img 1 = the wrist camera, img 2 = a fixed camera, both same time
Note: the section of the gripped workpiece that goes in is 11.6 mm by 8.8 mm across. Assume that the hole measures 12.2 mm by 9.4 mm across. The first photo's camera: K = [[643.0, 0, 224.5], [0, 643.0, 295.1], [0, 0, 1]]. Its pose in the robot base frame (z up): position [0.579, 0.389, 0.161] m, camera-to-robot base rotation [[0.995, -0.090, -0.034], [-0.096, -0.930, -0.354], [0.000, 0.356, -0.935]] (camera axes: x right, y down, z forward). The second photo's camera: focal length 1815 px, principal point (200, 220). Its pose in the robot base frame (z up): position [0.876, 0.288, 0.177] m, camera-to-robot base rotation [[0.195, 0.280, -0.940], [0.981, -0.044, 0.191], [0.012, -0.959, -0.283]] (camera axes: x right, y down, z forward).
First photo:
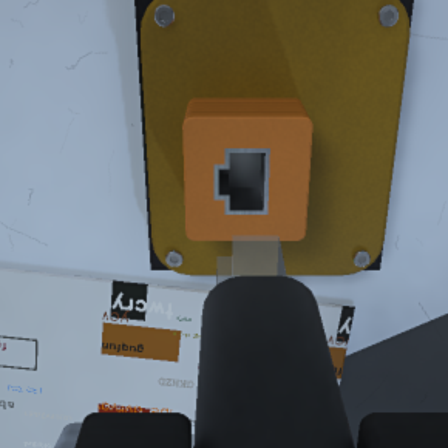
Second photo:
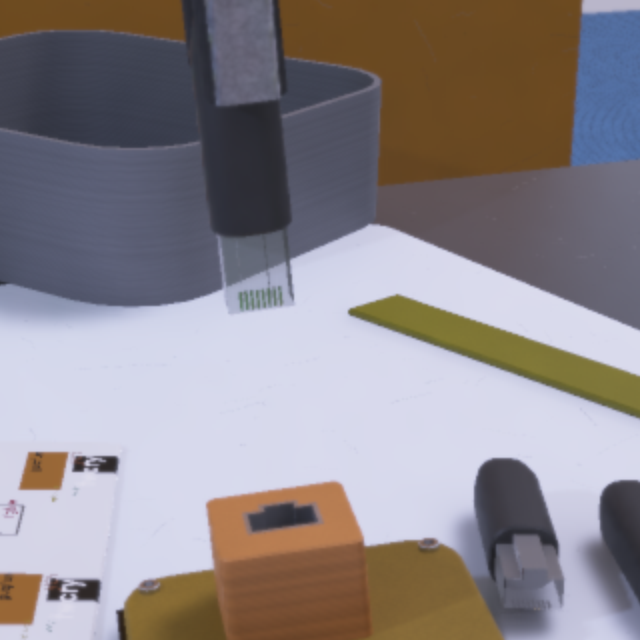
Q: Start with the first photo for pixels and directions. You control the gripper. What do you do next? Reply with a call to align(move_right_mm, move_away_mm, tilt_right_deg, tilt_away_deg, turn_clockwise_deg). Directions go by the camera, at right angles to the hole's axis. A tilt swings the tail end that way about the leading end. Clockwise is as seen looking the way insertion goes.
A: align(0.1, 0.1, 0, 0, 0)
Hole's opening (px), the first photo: (246, 182)
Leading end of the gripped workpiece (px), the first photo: (254, 271)
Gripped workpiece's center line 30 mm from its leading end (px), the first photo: (266, 396)
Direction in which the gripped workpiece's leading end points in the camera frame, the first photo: [0.00, -0.47, 0.88]
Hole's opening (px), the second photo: (282, 518)
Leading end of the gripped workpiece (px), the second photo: (259, 304)
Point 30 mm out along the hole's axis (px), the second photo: (266, 366)
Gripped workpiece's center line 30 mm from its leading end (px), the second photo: (241, 141)
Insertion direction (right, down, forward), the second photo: [0.11, 0.95, 0.29]
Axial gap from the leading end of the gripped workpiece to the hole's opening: 41.8 mm
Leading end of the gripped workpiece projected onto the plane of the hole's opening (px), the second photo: (282, 518)
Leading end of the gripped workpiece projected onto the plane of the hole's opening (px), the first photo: (246, 182)
